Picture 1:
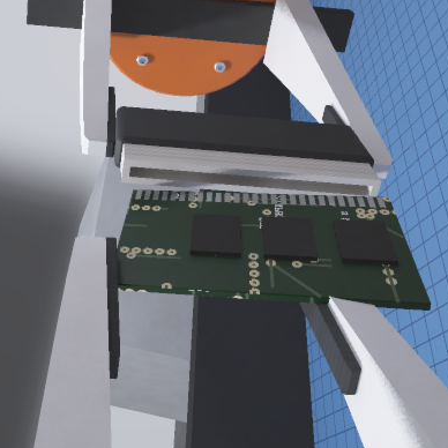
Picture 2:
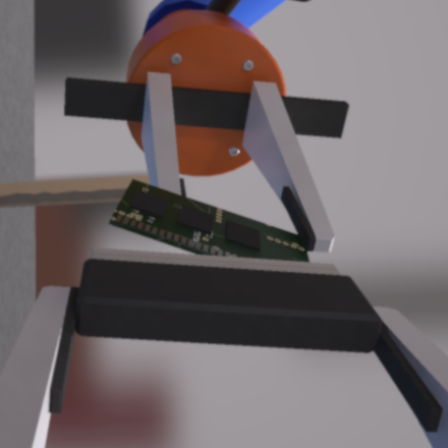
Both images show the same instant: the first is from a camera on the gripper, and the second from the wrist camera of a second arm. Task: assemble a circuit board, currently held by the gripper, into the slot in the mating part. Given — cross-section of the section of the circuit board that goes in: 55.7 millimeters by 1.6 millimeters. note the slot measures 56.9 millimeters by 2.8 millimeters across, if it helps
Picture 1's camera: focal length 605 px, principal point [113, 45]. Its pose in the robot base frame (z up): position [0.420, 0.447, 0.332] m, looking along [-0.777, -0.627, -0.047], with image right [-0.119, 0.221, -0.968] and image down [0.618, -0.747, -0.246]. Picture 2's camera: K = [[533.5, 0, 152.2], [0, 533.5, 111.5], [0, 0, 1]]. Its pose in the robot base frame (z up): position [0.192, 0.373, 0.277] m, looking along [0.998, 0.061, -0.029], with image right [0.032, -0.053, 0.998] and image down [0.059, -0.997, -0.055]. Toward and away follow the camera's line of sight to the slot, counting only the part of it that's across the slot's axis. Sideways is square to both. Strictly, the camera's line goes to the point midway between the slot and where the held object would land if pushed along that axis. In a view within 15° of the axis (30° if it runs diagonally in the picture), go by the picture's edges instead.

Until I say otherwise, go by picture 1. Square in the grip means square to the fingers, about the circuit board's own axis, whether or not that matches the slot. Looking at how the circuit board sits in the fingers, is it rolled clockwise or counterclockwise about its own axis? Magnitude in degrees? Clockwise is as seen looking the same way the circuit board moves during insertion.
11° counterclockwise

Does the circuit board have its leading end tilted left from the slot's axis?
no

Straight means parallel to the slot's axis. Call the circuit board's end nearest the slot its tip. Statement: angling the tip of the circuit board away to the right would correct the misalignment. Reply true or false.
false

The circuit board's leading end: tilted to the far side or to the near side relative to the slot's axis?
far side

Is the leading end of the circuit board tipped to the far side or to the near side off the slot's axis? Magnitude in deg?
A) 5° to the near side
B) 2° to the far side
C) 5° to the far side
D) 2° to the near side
C

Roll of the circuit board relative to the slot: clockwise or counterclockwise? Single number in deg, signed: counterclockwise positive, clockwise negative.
+11

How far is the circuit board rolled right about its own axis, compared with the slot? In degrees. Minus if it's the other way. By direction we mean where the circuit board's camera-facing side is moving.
-11
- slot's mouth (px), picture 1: [251, 181]
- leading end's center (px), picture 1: [255, 195]
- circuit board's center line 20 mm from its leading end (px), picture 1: [258, 255]
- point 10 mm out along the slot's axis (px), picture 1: [261, 208]
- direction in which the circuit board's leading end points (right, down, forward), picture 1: [0.19, -0.35, 0.92]
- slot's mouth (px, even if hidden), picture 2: [213, 267]
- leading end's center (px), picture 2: [211, 256]
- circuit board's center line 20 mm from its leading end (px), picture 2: [214, 224]
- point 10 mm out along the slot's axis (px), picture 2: [208, 247]
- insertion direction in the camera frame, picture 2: [0.04, 0.24, -0.97]
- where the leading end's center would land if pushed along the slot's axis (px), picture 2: [214, 267]
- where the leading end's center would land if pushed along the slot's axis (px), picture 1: [250, 181]
